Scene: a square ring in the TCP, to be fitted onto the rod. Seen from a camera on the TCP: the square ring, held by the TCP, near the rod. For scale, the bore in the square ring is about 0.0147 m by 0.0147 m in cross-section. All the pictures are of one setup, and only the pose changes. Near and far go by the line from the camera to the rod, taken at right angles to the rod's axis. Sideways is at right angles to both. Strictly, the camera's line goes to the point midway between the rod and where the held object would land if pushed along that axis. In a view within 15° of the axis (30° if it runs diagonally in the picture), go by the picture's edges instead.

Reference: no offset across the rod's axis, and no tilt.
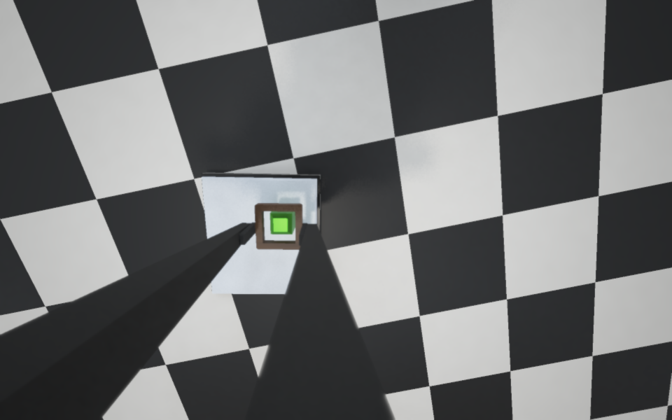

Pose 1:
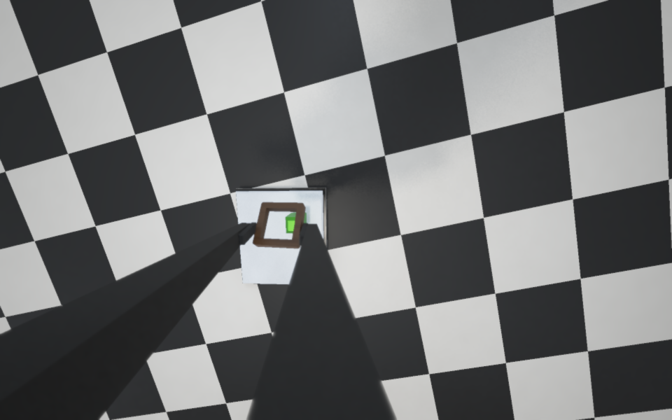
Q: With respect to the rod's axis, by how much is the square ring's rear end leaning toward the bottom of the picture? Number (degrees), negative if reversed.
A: -34
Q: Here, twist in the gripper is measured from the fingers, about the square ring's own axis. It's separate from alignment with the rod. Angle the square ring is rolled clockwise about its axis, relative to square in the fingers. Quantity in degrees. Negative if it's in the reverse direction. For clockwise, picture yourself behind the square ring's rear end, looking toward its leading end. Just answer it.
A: 5
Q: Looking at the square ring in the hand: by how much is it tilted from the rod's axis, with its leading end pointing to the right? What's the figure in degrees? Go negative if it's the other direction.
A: 5
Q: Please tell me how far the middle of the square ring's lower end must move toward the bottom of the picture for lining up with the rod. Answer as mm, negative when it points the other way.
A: 7.7
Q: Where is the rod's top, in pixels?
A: (293, 225)
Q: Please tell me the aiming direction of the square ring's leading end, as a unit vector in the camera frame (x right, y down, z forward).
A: [0.15, 0.42, 0.90]

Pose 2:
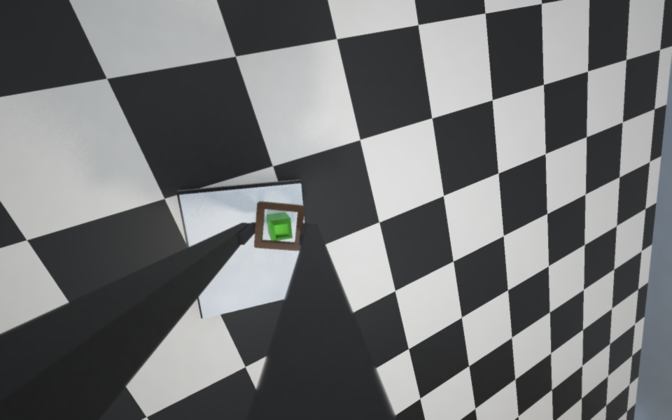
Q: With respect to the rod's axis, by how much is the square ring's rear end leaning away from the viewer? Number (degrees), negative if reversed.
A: -9
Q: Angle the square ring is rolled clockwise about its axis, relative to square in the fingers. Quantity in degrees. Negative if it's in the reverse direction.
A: 5
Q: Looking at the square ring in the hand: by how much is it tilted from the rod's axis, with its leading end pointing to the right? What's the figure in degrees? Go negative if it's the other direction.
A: 10
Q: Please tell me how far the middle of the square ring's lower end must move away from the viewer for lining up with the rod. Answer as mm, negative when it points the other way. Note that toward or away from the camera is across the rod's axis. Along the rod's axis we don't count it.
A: 3.7
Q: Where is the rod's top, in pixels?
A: (281, 230)
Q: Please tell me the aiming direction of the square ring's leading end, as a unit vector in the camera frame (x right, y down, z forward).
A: [-0.12, -0.13, 0.99]

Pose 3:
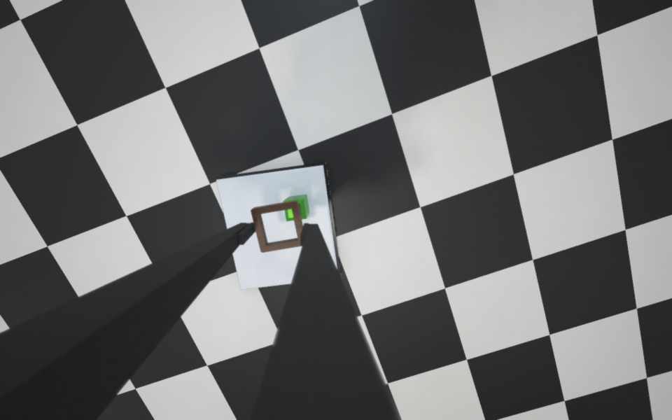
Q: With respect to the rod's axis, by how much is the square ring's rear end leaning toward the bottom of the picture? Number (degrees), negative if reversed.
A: 1
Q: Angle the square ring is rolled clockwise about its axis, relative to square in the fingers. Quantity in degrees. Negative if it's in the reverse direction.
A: -11
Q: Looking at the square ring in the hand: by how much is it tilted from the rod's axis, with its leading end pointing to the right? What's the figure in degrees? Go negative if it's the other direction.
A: -2
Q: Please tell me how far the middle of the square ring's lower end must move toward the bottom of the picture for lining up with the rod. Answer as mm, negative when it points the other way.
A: -5.3
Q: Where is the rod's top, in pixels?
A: (294, 210)
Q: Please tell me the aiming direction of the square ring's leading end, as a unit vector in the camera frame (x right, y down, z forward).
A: [-0.02, -0.22, 0.98]

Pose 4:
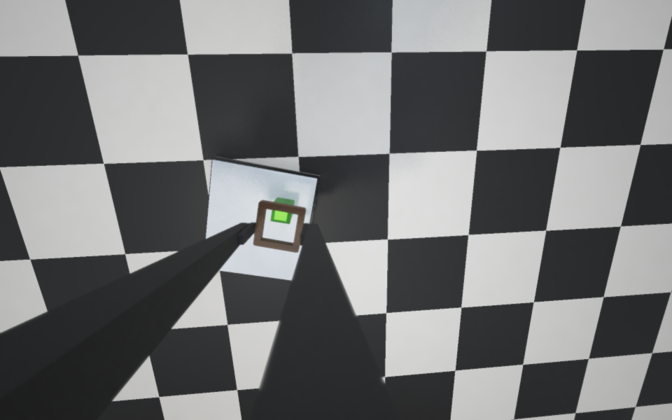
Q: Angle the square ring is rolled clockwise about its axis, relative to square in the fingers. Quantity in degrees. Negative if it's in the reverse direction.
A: 10
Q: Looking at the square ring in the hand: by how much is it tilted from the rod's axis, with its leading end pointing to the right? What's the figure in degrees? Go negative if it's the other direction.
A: 2
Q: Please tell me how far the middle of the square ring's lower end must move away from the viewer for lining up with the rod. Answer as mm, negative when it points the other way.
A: -0.4
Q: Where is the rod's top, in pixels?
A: (280, 214)
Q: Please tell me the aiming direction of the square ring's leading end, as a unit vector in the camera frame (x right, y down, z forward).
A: [-0.02, -0.22, 0.98]

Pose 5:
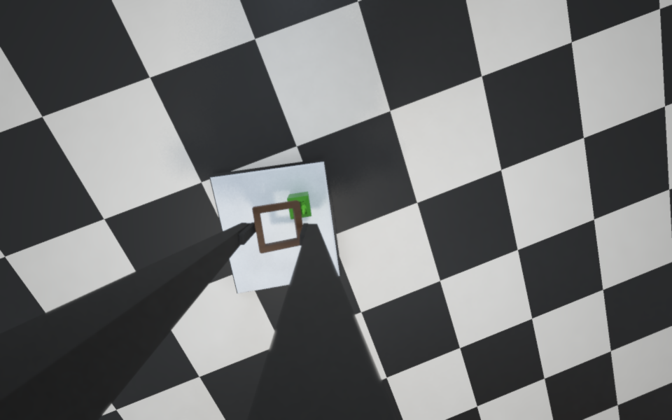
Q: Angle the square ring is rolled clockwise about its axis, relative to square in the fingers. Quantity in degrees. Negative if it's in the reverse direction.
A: -8
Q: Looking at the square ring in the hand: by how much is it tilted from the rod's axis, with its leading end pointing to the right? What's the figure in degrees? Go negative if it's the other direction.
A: -13
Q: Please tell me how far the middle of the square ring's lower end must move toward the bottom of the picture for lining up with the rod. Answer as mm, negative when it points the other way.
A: -7.2
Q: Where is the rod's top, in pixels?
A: (299, 208)
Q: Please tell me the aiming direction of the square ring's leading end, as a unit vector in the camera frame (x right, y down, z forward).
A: [-0.32, -0.12, 0.94]

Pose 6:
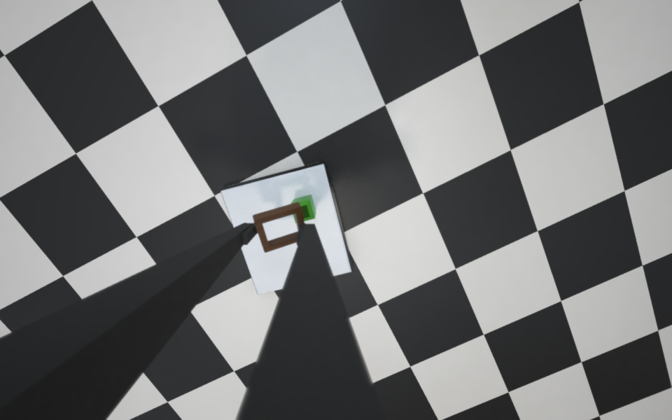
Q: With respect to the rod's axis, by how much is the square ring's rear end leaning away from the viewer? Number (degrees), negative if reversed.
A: 13
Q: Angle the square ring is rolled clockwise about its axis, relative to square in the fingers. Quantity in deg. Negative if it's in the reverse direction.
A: -5
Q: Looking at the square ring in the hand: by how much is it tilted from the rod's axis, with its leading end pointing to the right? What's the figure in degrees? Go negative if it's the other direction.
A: -32
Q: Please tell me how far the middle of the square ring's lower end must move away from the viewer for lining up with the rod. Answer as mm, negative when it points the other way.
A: -7.6
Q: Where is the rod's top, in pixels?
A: (302, 212)
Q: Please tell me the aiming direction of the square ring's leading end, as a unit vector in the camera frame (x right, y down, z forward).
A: [-0.39, -0.59, 0.71]

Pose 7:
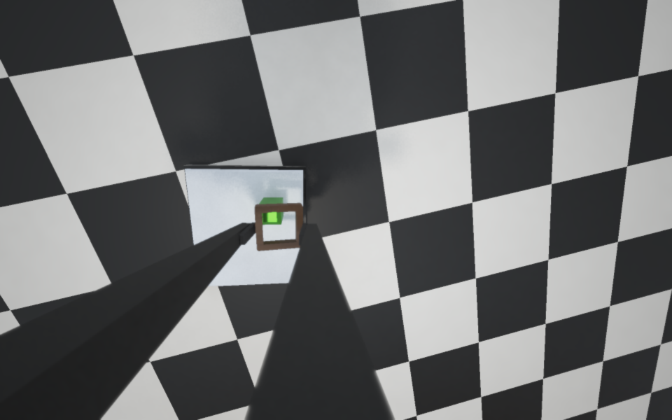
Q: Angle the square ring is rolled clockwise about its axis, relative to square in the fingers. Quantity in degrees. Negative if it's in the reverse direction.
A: 0
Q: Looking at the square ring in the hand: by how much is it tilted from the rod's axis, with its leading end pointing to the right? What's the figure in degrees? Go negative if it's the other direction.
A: -8
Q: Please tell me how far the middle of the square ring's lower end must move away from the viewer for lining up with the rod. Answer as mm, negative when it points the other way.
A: -1.6
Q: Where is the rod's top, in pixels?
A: (269, 215)
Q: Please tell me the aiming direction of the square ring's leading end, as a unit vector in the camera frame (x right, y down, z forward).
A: [-0.25, -0.27, 0.93]
